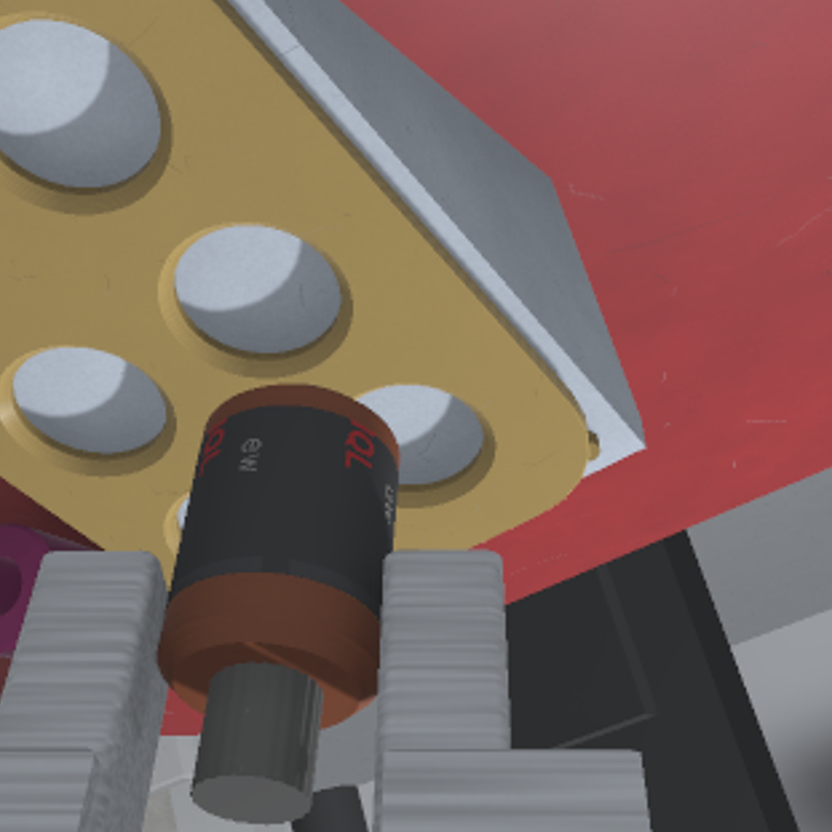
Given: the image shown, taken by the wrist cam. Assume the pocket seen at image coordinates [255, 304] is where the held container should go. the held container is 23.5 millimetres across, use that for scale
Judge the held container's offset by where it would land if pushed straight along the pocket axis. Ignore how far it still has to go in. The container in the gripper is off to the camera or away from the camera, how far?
To the camera, 16 mm.
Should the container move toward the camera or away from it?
away
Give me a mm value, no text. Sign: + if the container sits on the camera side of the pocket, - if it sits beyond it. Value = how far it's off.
16
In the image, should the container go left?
Yes
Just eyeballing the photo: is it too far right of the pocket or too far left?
It's too far right.
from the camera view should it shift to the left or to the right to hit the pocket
to the left
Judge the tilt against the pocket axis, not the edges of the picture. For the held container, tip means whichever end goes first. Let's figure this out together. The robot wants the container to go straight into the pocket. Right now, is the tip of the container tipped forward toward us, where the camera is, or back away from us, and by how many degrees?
Forward toward us, 6 degrees.
